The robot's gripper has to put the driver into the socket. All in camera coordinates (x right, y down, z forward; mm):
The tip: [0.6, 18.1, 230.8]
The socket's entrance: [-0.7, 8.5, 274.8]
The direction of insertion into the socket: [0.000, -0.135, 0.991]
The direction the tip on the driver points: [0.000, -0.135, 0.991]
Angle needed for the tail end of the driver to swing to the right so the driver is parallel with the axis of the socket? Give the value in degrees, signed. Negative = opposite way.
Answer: 0

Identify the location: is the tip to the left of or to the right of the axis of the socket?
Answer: Right

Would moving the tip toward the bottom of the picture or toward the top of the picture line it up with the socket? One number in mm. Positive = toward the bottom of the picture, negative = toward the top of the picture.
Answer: -4
